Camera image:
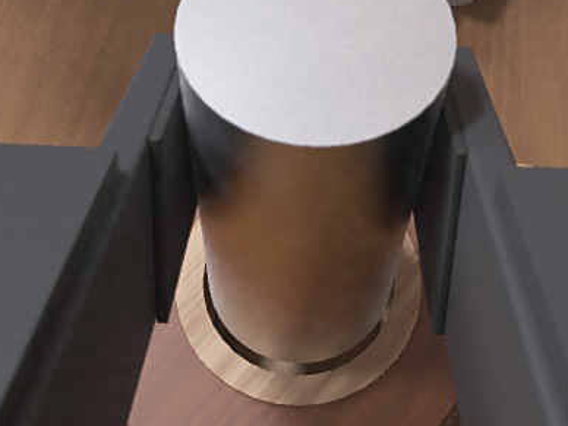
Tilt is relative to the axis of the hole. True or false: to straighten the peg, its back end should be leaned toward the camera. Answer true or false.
true
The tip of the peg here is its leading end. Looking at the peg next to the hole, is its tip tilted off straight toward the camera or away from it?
Its tip is tilted off toward the camera.
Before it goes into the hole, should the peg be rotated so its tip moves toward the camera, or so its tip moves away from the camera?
It should be rotated so its tip moves away from the camera.
